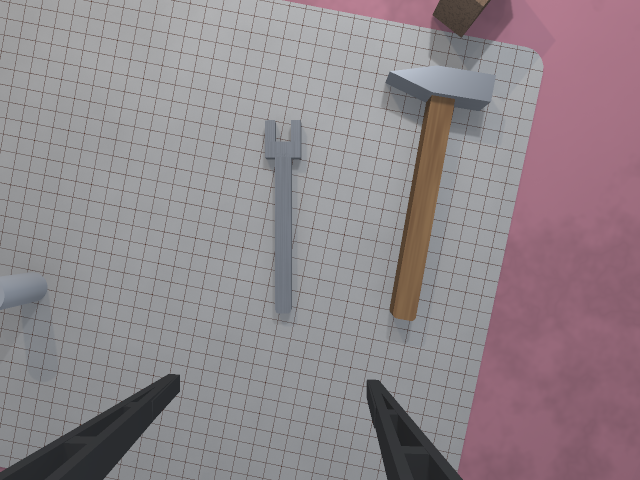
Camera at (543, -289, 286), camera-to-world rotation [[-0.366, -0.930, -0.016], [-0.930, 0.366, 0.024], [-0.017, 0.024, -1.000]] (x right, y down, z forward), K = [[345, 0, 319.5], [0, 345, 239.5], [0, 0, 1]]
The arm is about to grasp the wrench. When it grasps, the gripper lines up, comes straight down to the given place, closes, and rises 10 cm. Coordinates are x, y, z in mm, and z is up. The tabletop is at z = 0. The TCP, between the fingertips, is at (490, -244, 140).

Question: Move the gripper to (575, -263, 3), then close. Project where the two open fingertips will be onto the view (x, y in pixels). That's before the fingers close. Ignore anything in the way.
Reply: (233, 205) and (330, 207)

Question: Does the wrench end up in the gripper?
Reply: Yes.
